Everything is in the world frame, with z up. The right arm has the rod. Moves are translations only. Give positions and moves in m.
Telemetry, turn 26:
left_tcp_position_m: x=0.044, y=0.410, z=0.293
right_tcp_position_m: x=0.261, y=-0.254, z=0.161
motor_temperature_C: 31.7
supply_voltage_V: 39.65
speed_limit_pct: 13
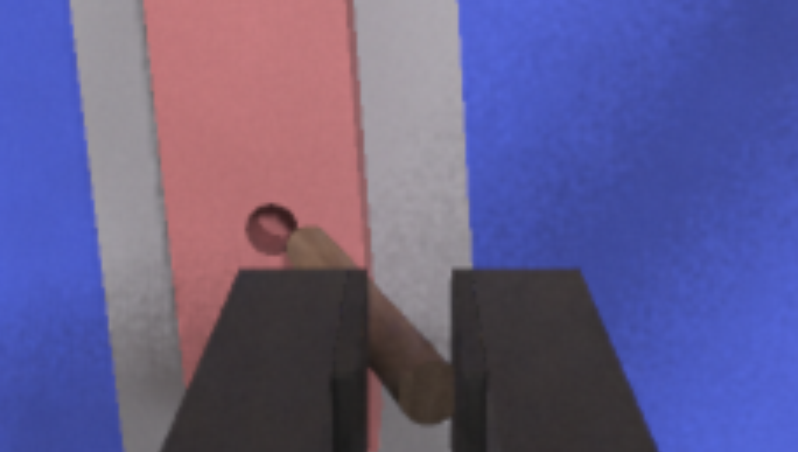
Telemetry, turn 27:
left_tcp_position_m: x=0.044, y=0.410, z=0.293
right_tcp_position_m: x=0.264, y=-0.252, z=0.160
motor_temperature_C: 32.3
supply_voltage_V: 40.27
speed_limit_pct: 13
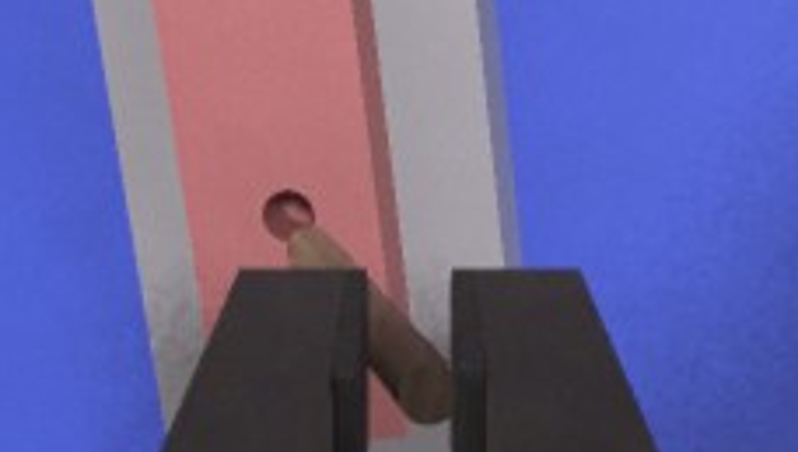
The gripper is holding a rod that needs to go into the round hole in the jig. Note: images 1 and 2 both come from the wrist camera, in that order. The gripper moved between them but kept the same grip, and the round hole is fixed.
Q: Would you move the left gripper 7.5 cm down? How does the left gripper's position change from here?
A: x=0.000, y=0.000, z=-0.075
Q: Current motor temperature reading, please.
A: 32.3 C
